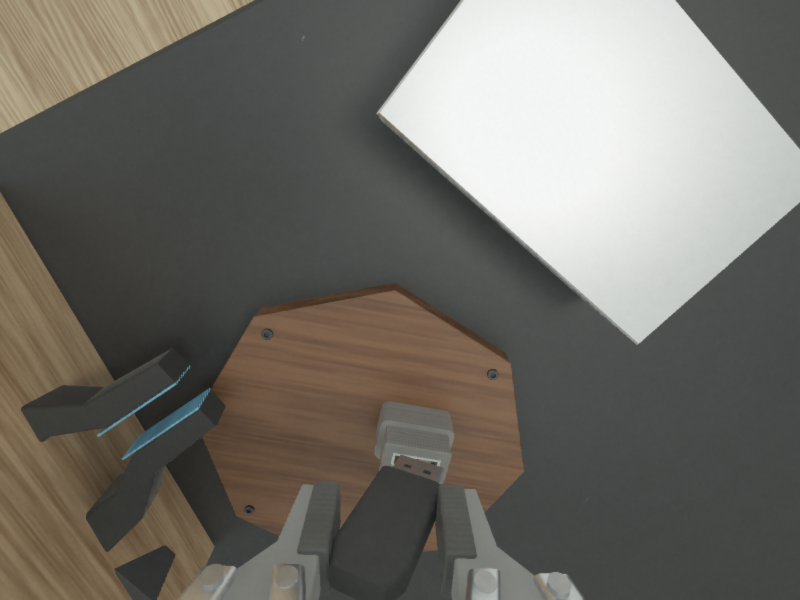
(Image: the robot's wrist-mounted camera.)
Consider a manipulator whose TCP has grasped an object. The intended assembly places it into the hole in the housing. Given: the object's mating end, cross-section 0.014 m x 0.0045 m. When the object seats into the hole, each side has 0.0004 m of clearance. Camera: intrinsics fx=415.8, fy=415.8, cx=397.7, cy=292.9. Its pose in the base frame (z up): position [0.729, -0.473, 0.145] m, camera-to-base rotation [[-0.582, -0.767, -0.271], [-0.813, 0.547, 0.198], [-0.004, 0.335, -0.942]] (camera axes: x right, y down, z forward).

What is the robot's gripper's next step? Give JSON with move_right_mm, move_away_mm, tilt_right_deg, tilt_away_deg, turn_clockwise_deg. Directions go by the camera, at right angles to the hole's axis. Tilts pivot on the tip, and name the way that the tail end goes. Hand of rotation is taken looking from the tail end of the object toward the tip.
{"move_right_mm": -2.1, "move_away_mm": 9.4, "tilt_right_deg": 22, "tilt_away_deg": 5, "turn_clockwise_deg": 9}

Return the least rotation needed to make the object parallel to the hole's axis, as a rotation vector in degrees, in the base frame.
[17, -16, 0]

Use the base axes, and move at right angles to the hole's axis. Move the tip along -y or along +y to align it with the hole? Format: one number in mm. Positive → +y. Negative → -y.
6.7

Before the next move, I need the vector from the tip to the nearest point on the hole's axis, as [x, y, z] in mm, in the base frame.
[-6.8, 6.7, 0.0]

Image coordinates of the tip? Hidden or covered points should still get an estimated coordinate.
(421, 466)

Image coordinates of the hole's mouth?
(415, 464)

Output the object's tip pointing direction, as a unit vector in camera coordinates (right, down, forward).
[0.39, -0.26, 0.89]

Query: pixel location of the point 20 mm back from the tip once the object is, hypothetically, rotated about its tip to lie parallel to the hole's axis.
(425, 521)

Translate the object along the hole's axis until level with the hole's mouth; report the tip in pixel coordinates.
(419, 442)

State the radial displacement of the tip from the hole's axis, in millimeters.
9.6
